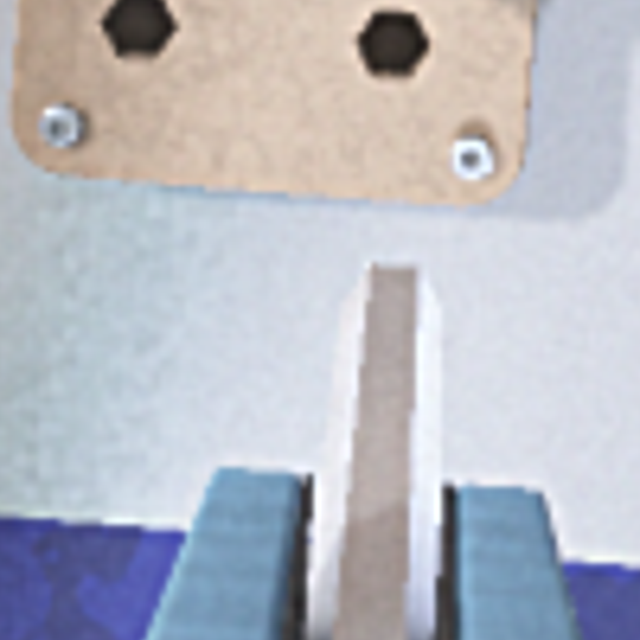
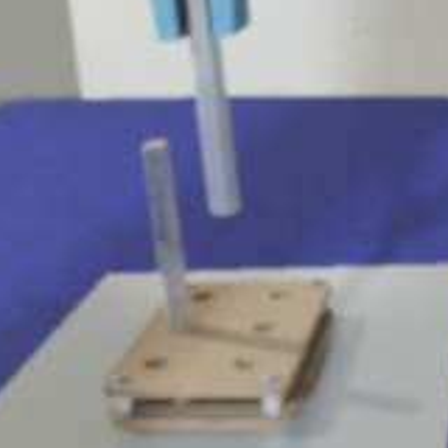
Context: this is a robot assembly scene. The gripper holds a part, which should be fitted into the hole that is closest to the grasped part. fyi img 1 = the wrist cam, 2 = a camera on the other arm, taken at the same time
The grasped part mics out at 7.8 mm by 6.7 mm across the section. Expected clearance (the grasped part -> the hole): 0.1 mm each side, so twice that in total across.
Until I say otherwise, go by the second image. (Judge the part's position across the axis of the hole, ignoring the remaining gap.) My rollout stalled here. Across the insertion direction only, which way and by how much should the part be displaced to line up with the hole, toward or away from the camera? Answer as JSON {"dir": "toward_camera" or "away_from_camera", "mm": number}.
{"dir": "away_from_camera", "mm": 7.1}
